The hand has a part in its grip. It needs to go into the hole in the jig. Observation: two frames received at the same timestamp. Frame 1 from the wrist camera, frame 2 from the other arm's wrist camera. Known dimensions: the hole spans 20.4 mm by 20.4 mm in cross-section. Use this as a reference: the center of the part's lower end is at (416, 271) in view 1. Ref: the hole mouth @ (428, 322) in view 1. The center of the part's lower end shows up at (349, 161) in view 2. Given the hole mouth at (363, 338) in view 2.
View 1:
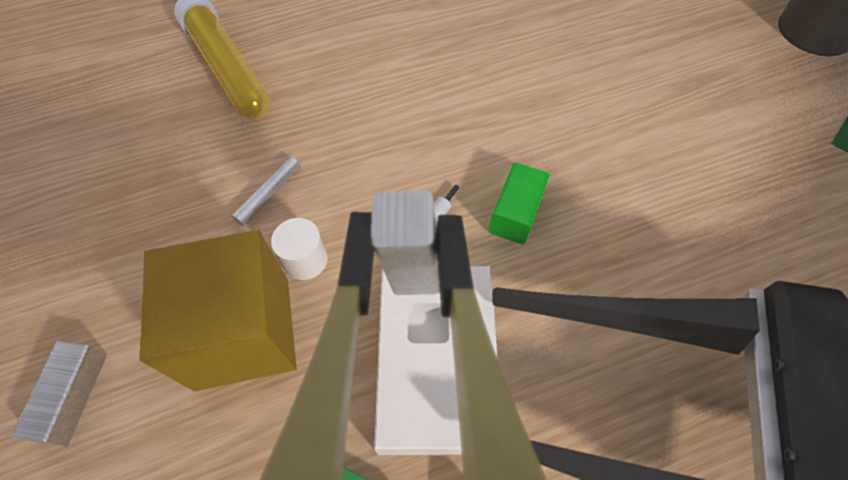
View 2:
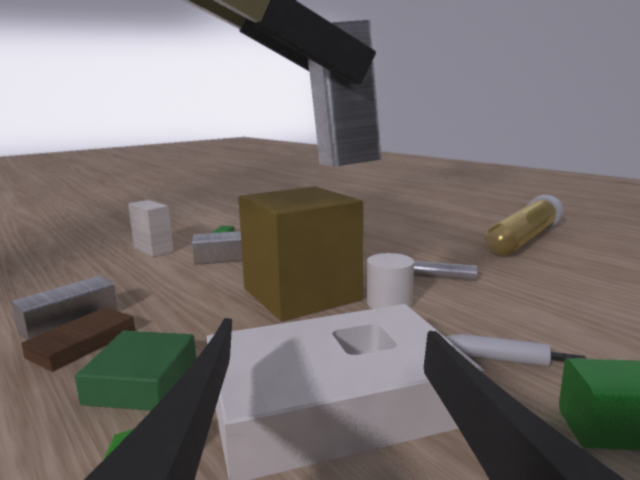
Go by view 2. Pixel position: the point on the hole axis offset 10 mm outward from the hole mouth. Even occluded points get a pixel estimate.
(364, 314)
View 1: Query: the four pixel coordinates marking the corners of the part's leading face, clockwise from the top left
(393, 249), (440, 248), (441, 294), (392, 295)
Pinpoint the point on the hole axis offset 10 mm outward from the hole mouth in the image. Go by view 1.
(428, 315)
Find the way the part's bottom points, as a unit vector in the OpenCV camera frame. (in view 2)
[0.12, 0.97, 0.23]
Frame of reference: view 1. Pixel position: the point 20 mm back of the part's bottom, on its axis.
(411, 250)
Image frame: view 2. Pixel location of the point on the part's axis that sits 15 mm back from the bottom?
(345, 118)
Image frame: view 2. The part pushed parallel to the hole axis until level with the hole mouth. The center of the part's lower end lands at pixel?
(349, 335)
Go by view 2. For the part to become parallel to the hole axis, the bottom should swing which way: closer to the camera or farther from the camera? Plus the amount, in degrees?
2 degrees farther
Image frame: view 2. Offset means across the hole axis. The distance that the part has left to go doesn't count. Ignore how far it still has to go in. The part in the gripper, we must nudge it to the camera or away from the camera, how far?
To the camera, 2.6 mm.
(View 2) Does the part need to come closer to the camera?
Yes.
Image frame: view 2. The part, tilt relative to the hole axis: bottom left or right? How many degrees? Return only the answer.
6 degrees right
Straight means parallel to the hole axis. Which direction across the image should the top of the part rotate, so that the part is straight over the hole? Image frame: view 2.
Right
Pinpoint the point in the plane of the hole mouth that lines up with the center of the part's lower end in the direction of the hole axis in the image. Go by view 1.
(419, 330)
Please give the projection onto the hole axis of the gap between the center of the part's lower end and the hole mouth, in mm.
67.5
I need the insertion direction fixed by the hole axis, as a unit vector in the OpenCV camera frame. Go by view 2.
[0.02, 0.96, 0.27]
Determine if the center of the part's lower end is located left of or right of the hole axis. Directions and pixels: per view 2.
Left
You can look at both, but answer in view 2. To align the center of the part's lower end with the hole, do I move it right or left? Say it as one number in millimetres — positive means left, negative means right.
-5.4
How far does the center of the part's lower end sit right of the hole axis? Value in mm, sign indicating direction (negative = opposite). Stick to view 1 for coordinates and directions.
-4.5
